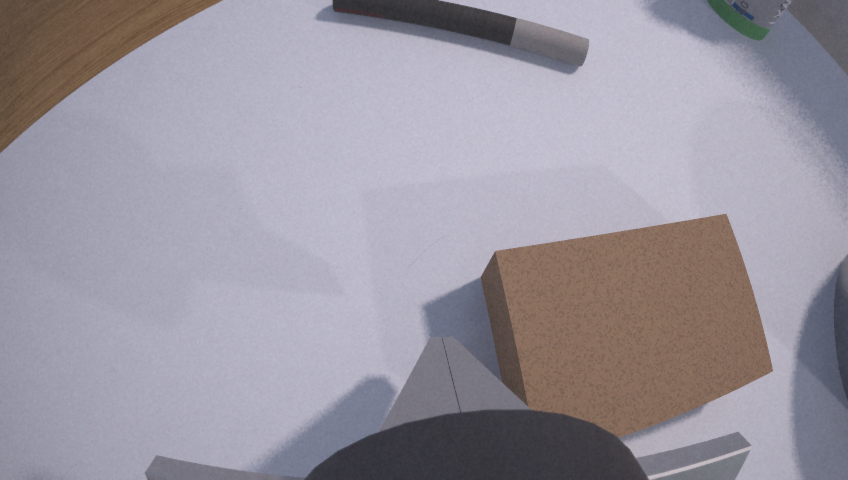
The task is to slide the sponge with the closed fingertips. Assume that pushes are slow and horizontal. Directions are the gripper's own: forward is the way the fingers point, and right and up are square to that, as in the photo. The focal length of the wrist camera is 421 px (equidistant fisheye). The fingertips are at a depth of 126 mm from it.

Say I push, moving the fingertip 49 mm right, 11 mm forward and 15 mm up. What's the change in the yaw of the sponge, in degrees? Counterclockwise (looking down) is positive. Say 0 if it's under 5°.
-8

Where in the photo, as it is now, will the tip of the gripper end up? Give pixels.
[584, 287]
